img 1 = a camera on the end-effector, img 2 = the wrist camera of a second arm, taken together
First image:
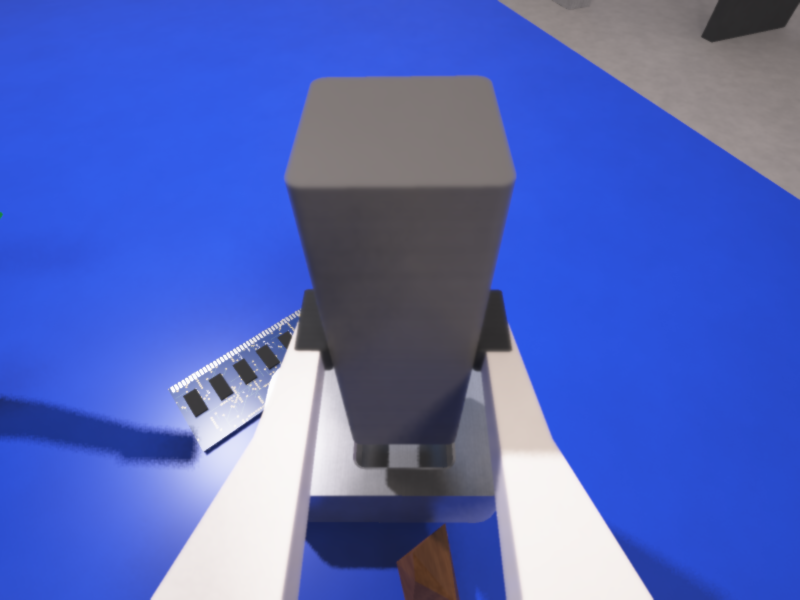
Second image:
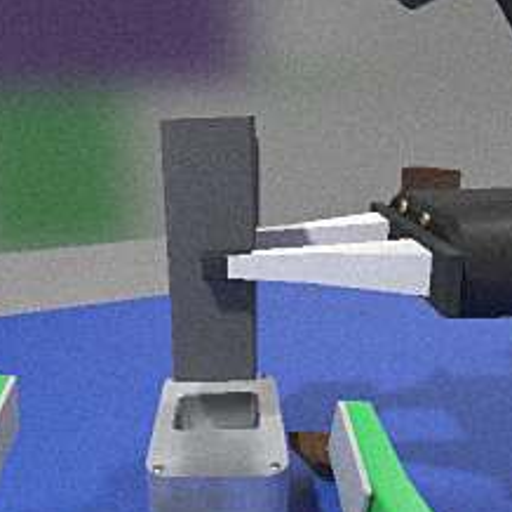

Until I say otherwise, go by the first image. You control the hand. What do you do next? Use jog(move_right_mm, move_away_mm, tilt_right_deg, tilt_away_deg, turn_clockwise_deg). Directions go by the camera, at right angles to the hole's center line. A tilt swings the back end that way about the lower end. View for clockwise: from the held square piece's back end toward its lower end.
jog(0.0, 0.4, 0, 0, 0)
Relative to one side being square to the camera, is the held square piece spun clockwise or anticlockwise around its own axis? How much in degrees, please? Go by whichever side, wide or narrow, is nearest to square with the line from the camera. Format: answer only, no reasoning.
1° clockwise
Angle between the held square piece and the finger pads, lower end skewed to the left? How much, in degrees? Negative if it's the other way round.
-1
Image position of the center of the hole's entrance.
(404, 419)
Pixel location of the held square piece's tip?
(404, 396)
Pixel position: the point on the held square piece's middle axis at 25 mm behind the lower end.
(403, 360)
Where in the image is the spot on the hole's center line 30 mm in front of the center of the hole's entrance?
(404, 384)
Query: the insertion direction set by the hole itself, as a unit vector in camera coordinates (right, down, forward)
[0.01, 0.62, 0.78]
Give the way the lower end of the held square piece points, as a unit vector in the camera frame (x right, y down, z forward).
[0.01, 0.62, 0.78]
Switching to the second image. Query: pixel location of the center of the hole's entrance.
(217, 410)
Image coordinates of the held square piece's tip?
(216, 365)
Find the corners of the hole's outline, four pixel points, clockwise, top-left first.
(179, 393), (256, 392), (259, 428), (173, 429)
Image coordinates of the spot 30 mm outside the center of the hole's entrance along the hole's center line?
(215, 348)
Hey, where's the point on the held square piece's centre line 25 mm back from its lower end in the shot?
(214, 312)
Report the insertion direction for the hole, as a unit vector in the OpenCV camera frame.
[0.03, 0.94, 0.34]
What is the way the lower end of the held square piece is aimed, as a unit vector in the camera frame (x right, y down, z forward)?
[0.03, 0.94, 0.35]
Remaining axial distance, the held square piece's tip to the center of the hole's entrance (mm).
22 mm
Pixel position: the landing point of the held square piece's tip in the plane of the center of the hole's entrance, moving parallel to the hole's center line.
(217, 410)
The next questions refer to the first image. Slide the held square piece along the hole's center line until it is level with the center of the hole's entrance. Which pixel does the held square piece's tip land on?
(404, 420)
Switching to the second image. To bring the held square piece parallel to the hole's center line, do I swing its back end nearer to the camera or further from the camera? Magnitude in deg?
0°
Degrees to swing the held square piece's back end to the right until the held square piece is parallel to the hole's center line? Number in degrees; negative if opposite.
0
